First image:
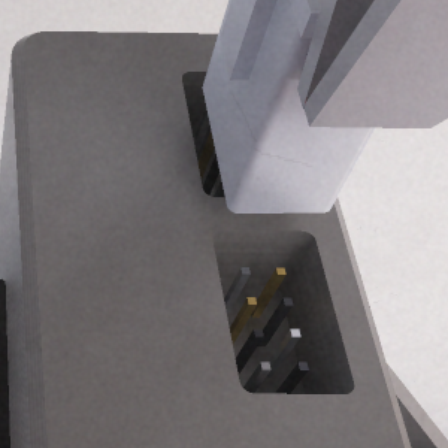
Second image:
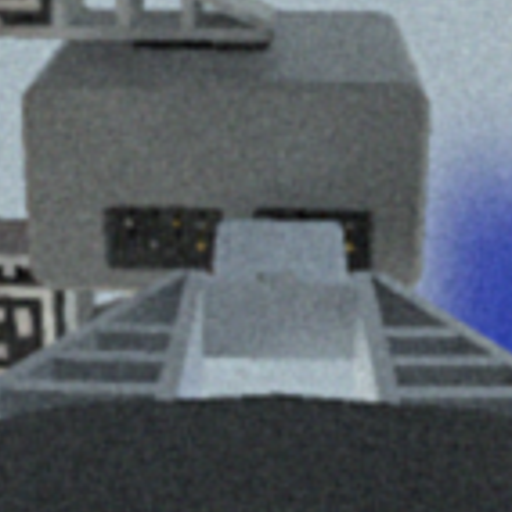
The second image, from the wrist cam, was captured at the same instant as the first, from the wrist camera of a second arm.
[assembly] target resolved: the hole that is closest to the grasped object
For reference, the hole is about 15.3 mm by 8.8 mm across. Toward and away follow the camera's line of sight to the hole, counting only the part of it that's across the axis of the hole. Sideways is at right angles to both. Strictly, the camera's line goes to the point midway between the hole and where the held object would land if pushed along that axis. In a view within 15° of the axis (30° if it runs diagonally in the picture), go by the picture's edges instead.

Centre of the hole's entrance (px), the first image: x=239, y=131
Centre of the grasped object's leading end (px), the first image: x=262, y=145
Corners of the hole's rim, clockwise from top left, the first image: x=180, y=71, x=271, y=72, x=304, y=198, x=204, y=197
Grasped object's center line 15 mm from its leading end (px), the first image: x=319, y=8
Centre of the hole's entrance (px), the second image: x=313, y=241
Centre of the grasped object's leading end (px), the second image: x=279, y=252
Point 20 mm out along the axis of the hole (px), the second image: x=316, y=307
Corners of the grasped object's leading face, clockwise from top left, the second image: x=218, y=219, x=341, y=221, x=339, y=285, x=219, y=283
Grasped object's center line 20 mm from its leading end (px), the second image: x=278, y=315
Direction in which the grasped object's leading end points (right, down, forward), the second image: [0.00, -0.26, 0.96]
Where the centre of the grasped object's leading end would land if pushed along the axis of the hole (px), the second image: x=279, y=244
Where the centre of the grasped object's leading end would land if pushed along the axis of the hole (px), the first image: x=252, y=167
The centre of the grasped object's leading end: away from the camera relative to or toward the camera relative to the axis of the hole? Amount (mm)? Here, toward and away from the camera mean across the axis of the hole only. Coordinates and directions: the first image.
Toward, 3.5 mm
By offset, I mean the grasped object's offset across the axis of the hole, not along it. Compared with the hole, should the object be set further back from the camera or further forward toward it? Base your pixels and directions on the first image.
Further back
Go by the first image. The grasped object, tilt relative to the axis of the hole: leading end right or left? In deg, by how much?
Right, 2°
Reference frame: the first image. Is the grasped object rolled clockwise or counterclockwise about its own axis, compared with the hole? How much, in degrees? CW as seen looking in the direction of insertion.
0°
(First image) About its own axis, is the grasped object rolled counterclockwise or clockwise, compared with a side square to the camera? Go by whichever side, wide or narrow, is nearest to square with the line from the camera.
Counterclockwise
